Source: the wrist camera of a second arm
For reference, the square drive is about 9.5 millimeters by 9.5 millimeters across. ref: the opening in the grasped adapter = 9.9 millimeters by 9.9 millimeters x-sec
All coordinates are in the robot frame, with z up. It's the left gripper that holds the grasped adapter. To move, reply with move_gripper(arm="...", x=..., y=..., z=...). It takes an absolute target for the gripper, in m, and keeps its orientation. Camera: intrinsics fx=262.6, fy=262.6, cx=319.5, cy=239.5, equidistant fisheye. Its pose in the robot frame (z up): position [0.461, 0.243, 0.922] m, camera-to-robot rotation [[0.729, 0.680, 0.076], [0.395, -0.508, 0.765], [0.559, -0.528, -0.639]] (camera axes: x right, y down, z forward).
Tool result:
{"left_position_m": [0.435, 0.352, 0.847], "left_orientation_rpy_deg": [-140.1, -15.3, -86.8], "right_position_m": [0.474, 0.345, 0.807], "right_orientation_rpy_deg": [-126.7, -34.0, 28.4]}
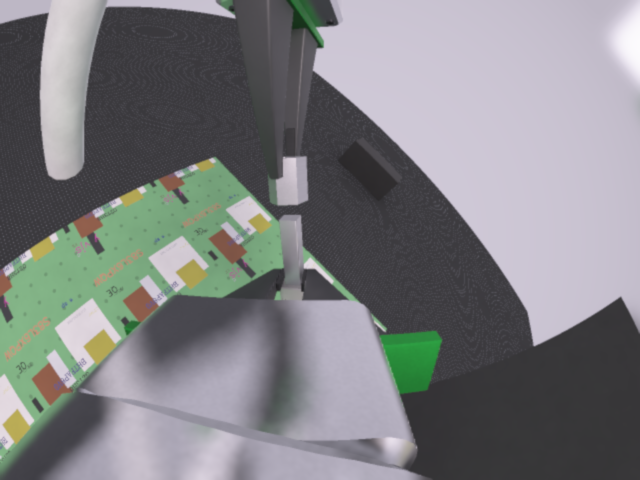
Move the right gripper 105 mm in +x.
move_gripper(arm="right", x=0.579, y=0.345, z=0.807)
